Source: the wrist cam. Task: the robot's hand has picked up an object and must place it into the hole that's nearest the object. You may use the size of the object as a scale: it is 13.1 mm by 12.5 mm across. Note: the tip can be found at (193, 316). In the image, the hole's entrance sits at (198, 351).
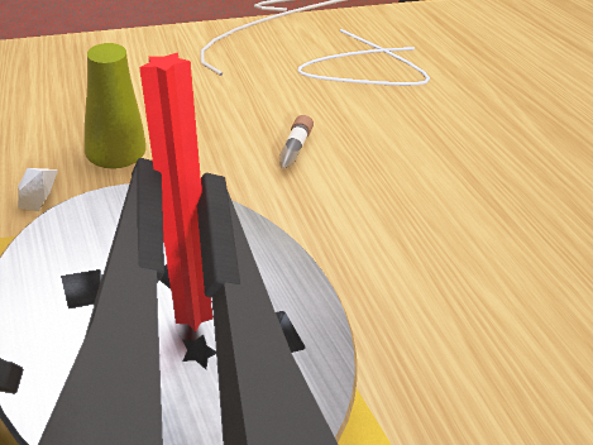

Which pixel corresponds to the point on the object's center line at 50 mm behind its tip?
(180, 201)
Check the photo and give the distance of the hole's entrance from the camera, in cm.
18.9 cm
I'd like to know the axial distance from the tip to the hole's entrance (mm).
5.1 mm
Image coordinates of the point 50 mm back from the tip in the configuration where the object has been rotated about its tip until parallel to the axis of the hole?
(223, 216)
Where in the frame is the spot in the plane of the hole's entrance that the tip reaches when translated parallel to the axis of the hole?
(191, 325)
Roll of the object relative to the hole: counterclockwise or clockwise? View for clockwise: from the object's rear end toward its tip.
clockwise
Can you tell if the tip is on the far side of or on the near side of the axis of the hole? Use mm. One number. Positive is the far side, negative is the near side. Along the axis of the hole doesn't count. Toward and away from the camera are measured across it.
+8.9
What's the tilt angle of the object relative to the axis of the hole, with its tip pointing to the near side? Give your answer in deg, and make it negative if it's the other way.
+3
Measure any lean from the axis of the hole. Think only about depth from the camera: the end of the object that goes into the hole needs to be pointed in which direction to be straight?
Away from the camera
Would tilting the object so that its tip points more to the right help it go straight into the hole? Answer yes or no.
no
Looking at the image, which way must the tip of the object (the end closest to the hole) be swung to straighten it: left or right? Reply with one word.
left
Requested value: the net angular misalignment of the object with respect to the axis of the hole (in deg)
16°
